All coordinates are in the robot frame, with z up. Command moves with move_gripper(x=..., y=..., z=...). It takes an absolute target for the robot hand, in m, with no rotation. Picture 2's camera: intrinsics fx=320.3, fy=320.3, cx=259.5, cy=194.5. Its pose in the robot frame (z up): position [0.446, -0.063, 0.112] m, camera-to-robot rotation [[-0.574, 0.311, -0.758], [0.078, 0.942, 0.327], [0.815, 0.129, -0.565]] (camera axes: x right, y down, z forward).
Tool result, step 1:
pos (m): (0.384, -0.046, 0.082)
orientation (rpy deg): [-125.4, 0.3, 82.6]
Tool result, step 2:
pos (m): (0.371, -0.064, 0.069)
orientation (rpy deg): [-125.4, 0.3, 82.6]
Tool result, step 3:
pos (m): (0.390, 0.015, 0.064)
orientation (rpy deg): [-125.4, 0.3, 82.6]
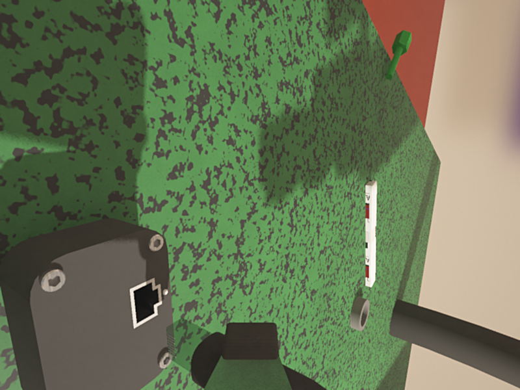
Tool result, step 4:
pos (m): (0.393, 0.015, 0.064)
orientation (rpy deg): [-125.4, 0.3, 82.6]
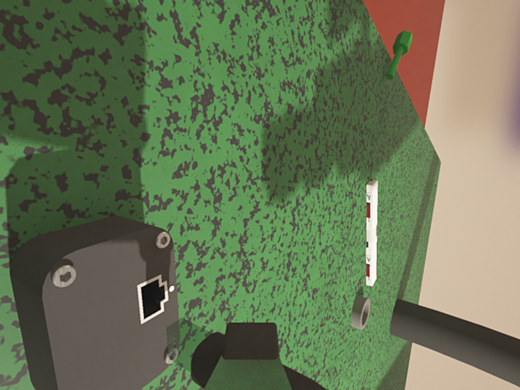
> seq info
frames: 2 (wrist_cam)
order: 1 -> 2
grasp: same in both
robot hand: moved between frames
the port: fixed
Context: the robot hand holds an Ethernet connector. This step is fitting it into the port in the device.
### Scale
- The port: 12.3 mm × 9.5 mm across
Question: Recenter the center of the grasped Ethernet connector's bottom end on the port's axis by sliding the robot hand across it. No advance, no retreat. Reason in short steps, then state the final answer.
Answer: Now at (0.393, 0.015, 0.064)
Move by (-0.001, -0.010, 0.000)
x: 0.393 - 0.001 = 0.392
y: 0.015 - 0.010 = 0.005
z: 0.064 + 0.000 = 0.064
=> move_gripper(x=0.392, y=0.005, z=0.064)
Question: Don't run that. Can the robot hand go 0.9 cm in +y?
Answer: move_gripper(x=0.393, y=0.024, z=0.064)
